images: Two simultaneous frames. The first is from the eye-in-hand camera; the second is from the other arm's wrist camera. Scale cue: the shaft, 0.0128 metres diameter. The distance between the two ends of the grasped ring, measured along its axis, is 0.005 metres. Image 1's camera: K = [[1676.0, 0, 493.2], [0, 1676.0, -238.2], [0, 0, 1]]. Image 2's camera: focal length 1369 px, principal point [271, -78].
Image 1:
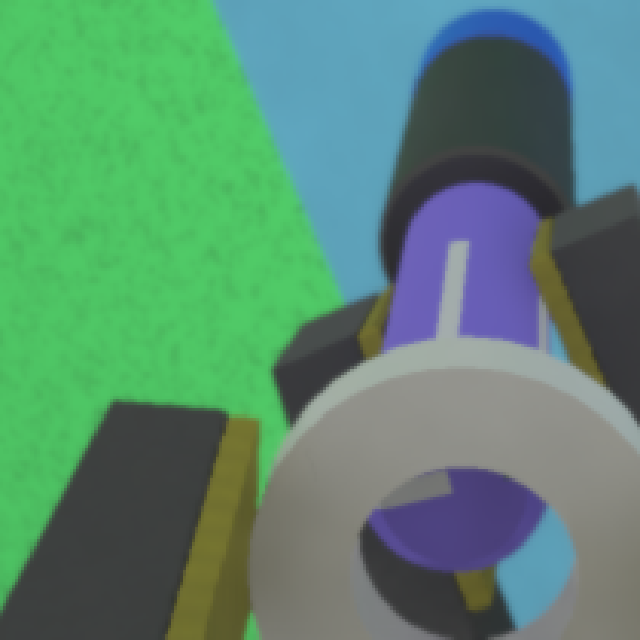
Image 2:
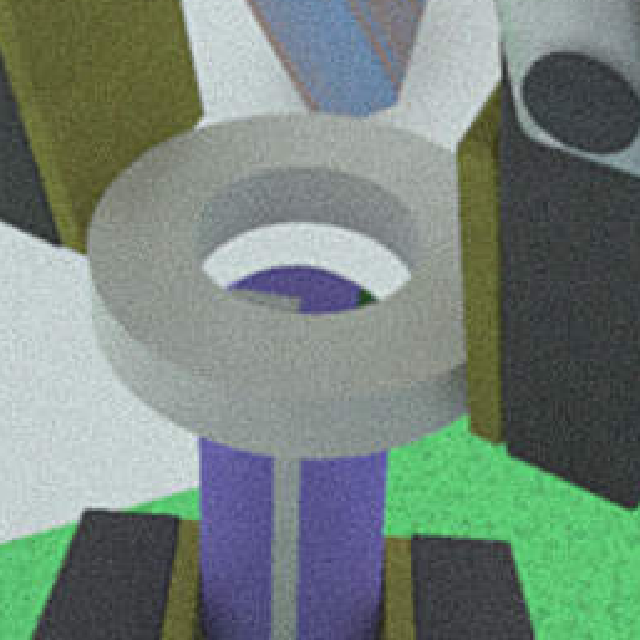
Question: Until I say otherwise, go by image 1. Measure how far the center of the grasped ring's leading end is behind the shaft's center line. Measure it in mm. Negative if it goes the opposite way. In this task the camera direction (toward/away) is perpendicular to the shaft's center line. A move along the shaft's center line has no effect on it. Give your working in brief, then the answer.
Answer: Image 1: leading end at [467, 536], shaft at [452, 492]
Image 2: leading end at [305, 293], shaft at [296, 315]
Let g be the gap along the axis, d the offset away from image 1's camera, and s the offset to the right in image 1
s ≈ 1.2 mm
In image 1 it looks 2.4 mm out along the axis: 0.49 g + 0.87 d - 0.01 s = 2.4
In image 2 it looks 1.3 mm out along the axis: 0.74 g - 0.58 d - 0.35 s = 1.3
Solving: g = 3.1 mm, d = 1.0 mm
So: 1.0
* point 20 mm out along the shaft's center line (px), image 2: [302, 47]
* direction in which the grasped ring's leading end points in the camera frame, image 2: [-0.02, 0.90, 0.43]
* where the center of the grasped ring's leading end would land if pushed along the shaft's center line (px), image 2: [304, 332]
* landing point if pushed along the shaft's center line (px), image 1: [469, 509]

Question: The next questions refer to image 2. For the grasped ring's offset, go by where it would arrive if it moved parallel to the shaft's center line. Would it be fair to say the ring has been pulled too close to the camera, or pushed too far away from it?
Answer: pulled

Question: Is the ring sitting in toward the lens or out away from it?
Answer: in
